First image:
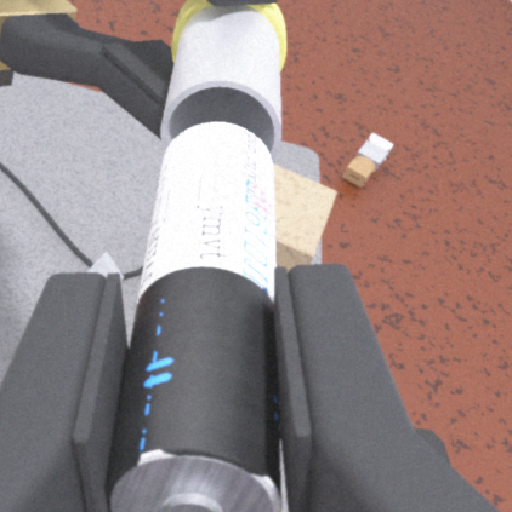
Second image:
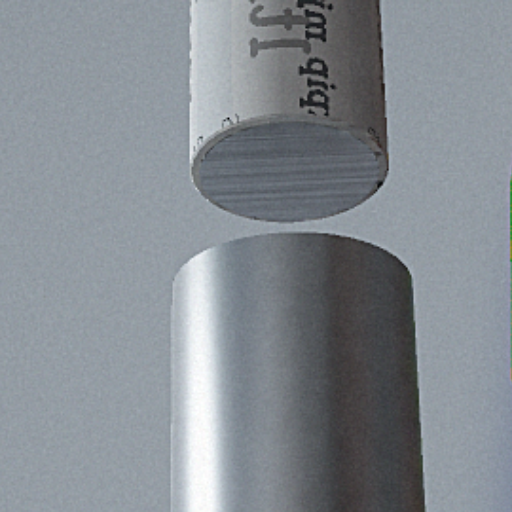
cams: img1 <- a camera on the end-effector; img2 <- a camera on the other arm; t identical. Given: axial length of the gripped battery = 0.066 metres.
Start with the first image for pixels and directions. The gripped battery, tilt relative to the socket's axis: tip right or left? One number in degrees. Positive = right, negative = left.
0
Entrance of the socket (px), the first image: (220, 135)
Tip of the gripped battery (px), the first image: (217, 170)
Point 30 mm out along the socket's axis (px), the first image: (211, 236)
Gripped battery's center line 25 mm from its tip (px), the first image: (210, 264)
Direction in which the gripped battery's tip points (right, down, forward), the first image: [0.06, -0.60, 0.80]
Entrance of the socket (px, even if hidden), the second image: (292, 290)
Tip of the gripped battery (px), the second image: (289, 175)
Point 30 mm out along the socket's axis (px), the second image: (285, 8)
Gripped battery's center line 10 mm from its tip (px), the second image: (286, 82)
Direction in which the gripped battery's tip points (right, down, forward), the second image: [0.02, 0.95, -0.32]
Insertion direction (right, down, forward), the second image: [0.02, 0.95, -0.31]
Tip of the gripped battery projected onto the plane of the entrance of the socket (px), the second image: (292, 290)
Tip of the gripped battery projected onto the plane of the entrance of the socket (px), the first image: (220, 135)

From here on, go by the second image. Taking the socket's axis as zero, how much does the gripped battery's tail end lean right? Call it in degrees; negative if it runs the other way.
0

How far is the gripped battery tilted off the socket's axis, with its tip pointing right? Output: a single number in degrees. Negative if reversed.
0
